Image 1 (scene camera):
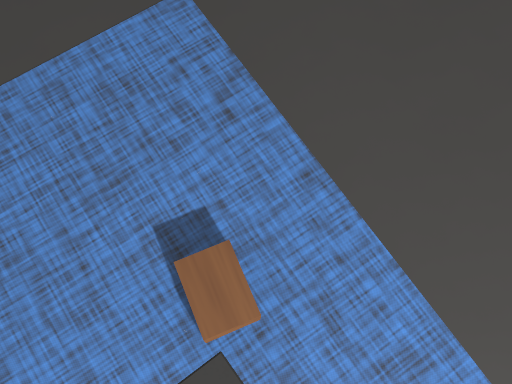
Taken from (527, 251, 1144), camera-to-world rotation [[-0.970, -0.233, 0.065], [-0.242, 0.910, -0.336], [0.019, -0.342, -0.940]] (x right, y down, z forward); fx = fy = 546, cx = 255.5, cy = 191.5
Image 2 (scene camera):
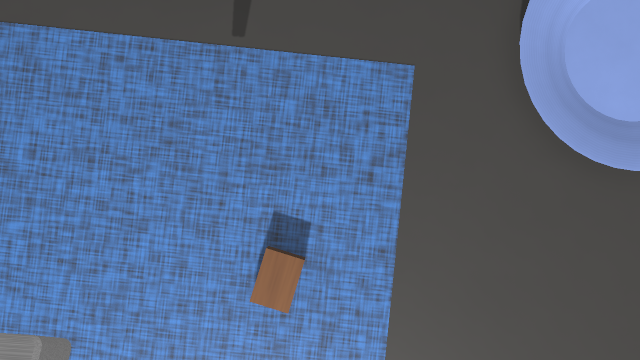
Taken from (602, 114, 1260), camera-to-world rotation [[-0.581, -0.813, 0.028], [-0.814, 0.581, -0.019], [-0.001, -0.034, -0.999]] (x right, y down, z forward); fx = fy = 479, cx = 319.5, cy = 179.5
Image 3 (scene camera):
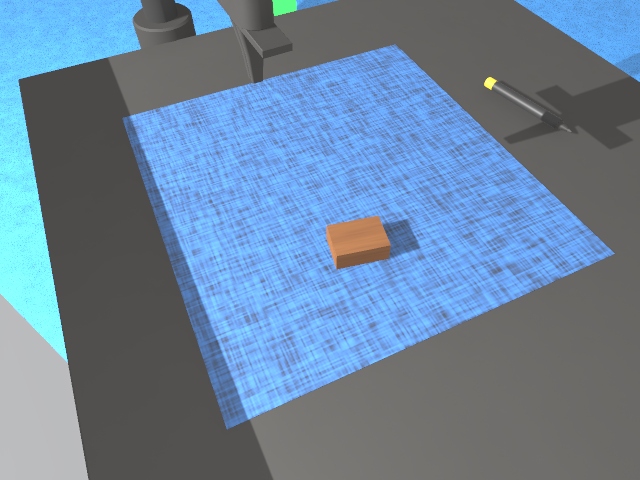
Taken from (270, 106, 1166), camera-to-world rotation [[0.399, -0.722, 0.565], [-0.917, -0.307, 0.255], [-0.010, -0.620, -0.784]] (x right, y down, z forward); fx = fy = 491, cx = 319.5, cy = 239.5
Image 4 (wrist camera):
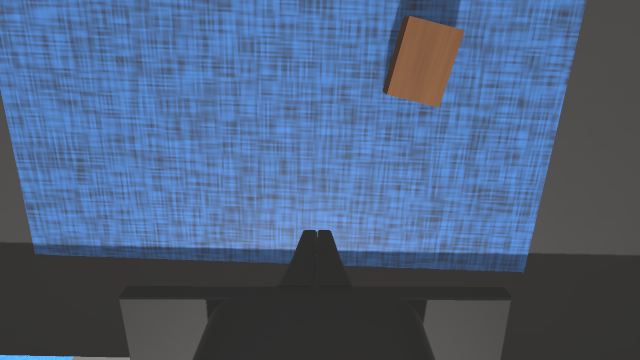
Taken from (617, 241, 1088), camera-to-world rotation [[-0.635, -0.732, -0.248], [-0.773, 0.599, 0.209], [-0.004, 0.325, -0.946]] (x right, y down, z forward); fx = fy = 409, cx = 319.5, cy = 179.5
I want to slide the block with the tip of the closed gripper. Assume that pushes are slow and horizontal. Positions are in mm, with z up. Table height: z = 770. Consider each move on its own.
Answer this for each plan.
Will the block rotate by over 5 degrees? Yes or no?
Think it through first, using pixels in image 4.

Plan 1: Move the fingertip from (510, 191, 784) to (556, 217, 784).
Center of mass: (421, 62)
Path: (465, 112) to (401, 85)
Looking along the push, its line passes 20 mm left of the center of mass.
Pushing on the left turns it clockwise.
Answer: Yes

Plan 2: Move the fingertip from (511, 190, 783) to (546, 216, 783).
Center of mass: (421, 62)
Path: (465, 109) to (409, 95)
Looking along the push, its line passes 24 mm left of the center of mass.
Pushing on the left turns it clockwise.
Answer: Yes

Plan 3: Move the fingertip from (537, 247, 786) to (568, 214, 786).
Center of mass: (421, 62)
Path: (383, 132) to (395, 70)
Looking along the push, its line passes 18 mm left of the center of mass.
Pushing on the left turns it clockwise.
Answer: Yes

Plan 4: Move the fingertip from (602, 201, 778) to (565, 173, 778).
Center of mass: (421, 62)
Path: (378, 19) to (442, 35)
Looking along the push, its line passes 21 mm left of the center of mass.
Pushing on the left turns it clockwise.
Answer: Yes

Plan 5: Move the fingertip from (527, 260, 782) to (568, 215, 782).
Center of mass: (421, 62)
Path: (377, 150) to (392, 71)
Looking along the push, its line passes 20 mm left of the center of mass.
Pushing on the left turns it clockwise.
Answer: Yes
